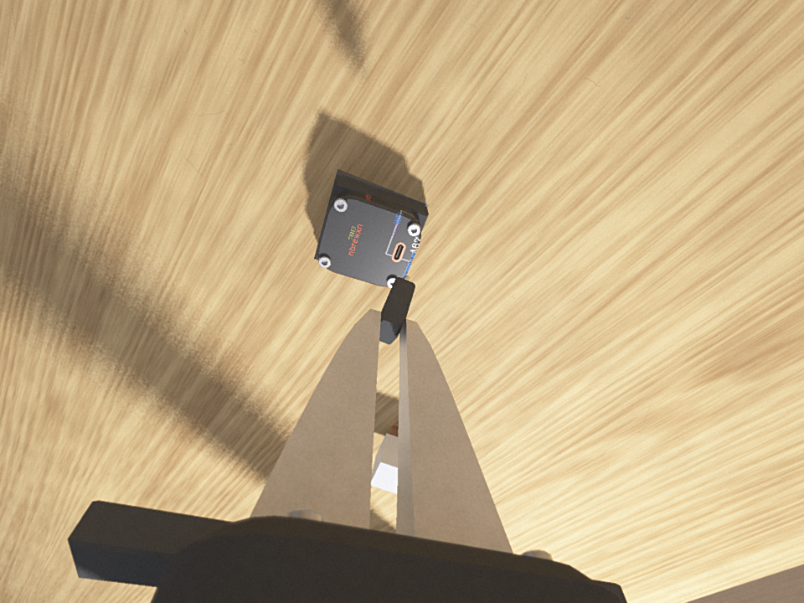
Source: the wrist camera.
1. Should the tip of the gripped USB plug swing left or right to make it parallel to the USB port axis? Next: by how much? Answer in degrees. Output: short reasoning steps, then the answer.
Tip at (404, 284)
30 mm back along its center line: (389, 323)
If it were straight, that would be at (407, 330)
The difference has a component of 16.8 px left
At about 3.15 px/mm, that's 16.8 / 3.15 = 5.3 mm
Its rear end leans asin(5.3 / 30) = 10° that way, so its tip points right
Final answer: left, 10°
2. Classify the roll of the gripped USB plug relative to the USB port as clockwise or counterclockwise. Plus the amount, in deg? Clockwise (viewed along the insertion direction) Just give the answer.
0°
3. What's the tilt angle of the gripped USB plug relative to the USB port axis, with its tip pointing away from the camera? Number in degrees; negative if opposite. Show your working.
Tip at (404, 284)
30 mm back along its center line: (389, 323)
If it were straight, that would be at (407, 330)
The difference has a component of 6.0 px toward the camera
At about 2.56 px/mm, that's 6.0 / 2.56 = 2.3 mm
Its rear end leans asin(2.3 / 30) = 4° that way, so its tip points away from the camera
Final answer: 4
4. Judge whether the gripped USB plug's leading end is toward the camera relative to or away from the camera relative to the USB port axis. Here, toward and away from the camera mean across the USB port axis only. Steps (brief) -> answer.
Tip at (404, 284), USB port at (398, 252)
Gap along the axis ≈ 40.9 mm
Pushed straight in, it lands at (402, 242)
Its miss has a component of 10.2 px toward the camera
Scale that way ≈ 1.93 px/mm
Offset = 10.2 / 1.93 = 5.3 mm
Final answer: toward
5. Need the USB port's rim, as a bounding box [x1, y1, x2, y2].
[393, 244, 403, 260]
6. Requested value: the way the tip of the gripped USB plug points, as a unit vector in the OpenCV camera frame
[0.16, -0.46, 0.87]
